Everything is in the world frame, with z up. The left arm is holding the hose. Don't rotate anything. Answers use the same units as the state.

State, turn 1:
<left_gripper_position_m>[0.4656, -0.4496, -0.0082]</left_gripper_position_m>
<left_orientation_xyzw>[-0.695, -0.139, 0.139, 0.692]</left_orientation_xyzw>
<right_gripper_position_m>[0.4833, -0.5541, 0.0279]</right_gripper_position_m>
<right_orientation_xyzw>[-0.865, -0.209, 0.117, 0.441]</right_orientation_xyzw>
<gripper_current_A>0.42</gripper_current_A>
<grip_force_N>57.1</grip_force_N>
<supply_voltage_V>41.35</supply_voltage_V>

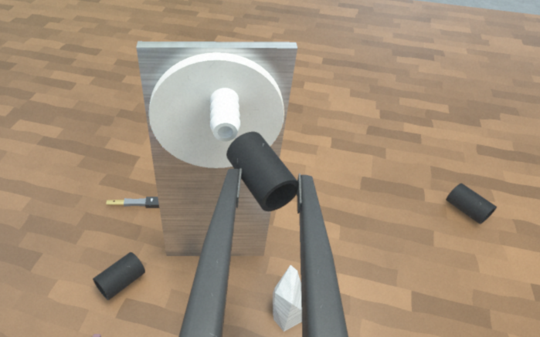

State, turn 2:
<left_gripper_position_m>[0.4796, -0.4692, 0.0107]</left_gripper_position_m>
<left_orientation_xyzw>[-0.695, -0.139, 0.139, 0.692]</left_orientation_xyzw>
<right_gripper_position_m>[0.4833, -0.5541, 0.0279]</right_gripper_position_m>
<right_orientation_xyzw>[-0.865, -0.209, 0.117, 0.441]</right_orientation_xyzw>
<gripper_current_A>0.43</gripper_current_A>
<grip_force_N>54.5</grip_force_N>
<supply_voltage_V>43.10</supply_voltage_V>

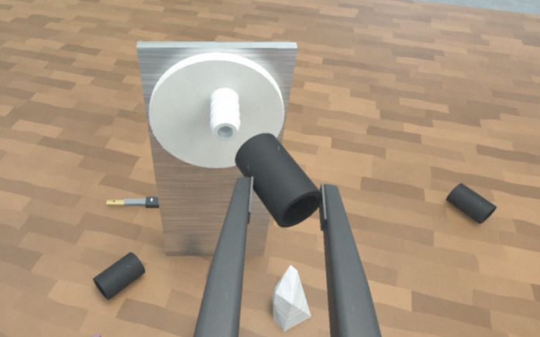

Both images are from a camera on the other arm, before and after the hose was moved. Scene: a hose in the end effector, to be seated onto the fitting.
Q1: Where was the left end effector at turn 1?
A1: [0.4656, -0.4496, -0.0082]
